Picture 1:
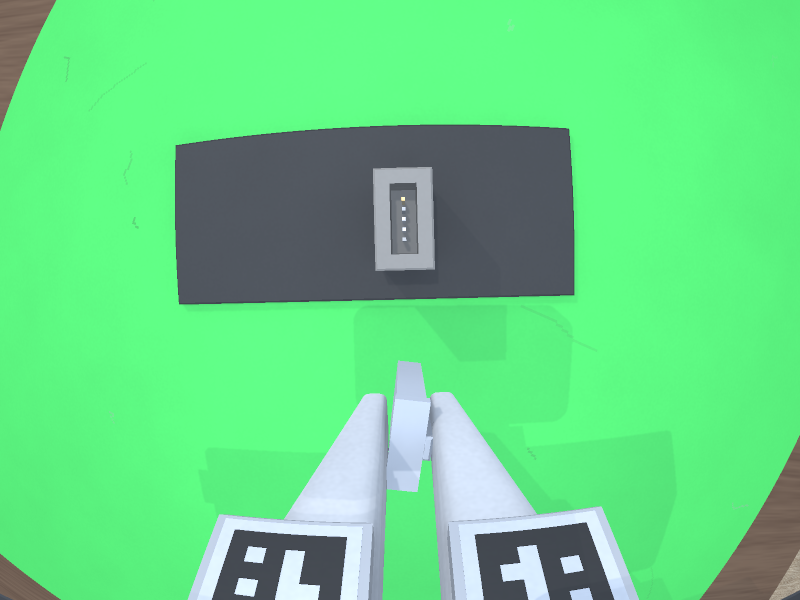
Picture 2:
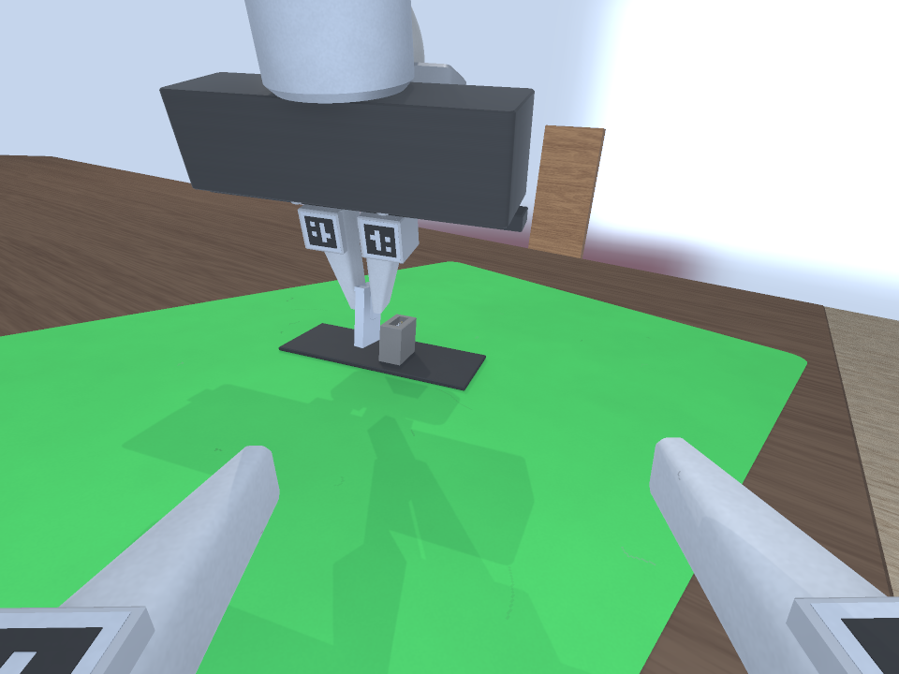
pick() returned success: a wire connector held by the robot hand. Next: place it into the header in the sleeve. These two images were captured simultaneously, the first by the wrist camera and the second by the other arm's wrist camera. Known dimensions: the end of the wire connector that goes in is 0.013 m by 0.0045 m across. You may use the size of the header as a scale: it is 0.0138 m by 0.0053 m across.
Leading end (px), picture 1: [405, 392]
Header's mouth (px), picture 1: [403, 218]
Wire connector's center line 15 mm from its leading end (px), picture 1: [406, 418]
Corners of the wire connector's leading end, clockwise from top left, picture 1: [398, 360], [420, 362], [412, 423], [390, 421]
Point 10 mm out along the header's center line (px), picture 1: [403, 214]
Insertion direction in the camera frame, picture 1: [0.02, -0.11, 0.99]
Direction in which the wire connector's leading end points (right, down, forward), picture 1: [0.01, -0.09, 1.00]
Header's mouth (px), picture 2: [398, 321]
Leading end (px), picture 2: [367, 343]
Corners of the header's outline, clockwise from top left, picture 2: [388, 324], [399, 316], [408, 318], [398, 326]
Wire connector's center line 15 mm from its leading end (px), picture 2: [368, 311]
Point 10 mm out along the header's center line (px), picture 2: [399, 302]
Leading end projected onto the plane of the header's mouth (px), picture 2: [367, 343]
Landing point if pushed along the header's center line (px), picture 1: [405, 392]
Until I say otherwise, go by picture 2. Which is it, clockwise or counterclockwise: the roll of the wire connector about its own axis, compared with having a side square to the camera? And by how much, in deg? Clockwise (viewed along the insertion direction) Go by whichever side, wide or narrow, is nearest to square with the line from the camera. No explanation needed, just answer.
34° clockwise
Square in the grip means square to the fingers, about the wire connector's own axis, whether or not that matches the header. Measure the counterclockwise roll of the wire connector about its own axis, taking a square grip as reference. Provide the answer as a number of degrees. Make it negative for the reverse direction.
-8
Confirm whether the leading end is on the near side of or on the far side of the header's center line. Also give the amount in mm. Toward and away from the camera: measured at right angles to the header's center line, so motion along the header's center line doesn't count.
31.2 mm to the near side
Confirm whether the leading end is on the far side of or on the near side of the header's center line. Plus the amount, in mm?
31.2 mm to the near side
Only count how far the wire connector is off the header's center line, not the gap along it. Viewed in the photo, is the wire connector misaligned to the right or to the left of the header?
Left
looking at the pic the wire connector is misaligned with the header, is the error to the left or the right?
to the left
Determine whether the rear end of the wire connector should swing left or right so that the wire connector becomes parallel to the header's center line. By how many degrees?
1° left
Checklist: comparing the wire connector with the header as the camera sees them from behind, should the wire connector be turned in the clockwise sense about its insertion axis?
No
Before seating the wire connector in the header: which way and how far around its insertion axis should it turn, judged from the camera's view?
counterclockwise 8°
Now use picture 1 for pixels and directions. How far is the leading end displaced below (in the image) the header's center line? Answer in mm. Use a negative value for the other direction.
34.4
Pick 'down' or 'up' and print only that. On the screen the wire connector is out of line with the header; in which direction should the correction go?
up
